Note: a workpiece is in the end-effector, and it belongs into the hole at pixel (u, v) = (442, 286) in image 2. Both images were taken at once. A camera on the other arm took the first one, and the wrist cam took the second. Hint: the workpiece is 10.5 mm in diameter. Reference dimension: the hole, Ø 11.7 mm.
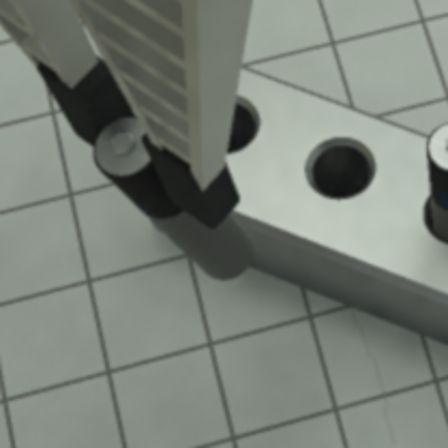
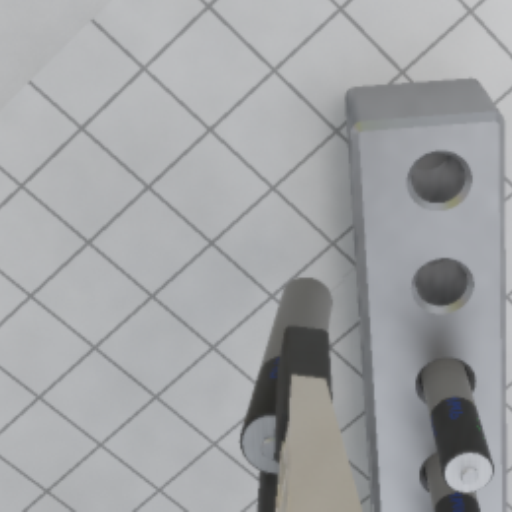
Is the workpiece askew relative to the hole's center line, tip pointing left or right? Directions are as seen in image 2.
Right

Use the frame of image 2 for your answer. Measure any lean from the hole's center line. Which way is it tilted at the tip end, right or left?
right

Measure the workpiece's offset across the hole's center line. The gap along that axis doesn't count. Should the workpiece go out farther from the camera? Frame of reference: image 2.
Yes

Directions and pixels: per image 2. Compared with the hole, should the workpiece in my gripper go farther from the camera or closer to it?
It should go farther from the camera.

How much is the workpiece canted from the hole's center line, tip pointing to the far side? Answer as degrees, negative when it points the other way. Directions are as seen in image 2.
7.0

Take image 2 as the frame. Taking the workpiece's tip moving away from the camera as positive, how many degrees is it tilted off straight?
7.0°

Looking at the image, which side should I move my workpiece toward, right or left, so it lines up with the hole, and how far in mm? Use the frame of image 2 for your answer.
Right, 28.9 mm

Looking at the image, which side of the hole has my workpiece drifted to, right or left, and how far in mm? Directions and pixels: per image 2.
Left, 28.9 mm
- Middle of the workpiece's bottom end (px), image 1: (227, 254)
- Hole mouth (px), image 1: (340, 168)
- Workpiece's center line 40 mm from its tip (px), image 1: (136, 158)
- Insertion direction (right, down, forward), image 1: [-0.02, 0.34, 0.94]
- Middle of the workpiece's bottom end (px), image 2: (307, 300)
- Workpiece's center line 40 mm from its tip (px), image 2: (277, 427)
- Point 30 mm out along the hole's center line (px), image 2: (470, 378)
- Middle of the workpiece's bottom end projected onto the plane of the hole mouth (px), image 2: (306, 267)
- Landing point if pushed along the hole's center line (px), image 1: (239, 281)

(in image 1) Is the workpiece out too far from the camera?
No

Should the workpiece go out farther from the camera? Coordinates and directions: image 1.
Yes

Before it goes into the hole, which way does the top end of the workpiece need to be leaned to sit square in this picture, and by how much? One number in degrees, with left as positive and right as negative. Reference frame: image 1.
-9.1°
